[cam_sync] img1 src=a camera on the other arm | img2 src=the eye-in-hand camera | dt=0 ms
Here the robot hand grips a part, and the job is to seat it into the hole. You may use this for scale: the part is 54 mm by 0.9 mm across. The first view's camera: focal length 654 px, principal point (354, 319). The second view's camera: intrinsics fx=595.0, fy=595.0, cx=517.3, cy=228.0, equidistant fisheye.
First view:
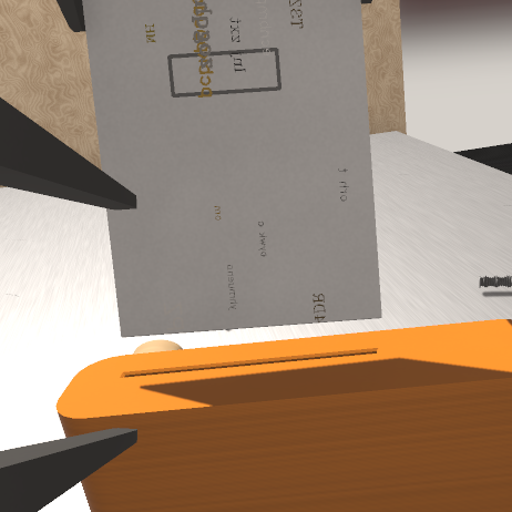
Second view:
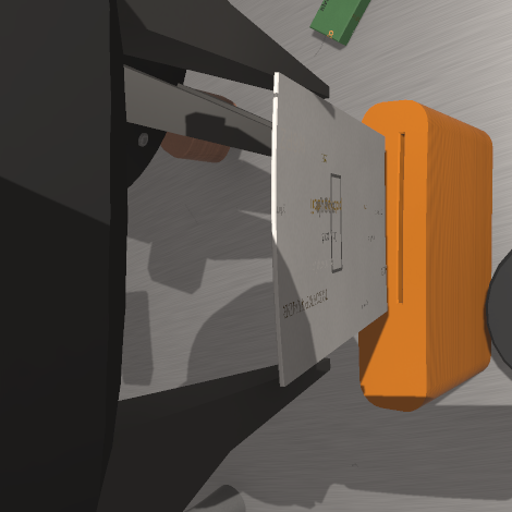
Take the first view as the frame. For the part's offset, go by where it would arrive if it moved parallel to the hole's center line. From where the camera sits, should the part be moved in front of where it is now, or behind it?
behind

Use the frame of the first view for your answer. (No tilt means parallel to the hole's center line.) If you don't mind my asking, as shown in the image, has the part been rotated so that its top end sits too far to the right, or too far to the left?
Its top end sits 5° too far to the right.

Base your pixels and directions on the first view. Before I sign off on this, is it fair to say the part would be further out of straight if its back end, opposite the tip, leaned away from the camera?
Yes

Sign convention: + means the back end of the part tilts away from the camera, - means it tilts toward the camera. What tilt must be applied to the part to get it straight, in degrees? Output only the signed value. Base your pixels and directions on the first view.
-18

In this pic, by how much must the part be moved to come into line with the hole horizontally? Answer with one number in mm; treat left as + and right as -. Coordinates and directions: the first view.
+1.8 mm

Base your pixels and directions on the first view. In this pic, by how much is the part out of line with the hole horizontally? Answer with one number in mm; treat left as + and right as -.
-1.8 mm

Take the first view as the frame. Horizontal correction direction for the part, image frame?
left
